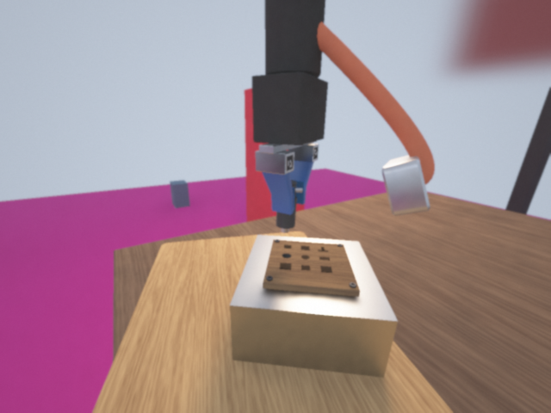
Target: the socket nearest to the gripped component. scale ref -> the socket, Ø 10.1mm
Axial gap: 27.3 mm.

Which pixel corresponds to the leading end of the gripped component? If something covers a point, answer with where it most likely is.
(285, 231)
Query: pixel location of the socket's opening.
(286, 255)
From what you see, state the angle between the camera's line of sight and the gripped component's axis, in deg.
67.0°
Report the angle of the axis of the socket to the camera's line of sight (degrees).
59.2°
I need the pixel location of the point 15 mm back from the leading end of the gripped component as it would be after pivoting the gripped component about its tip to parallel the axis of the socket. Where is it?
(285, 218)
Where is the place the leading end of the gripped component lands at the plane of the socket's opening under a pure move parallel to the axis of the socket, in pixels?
(284, 253)
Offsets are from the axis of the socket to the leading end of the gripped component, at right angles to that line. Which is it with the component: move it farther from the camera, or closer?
Move it closer to the camera, 3.7 mm.
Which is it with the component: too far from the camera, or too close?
Too far from the camera, 3.7 mm.
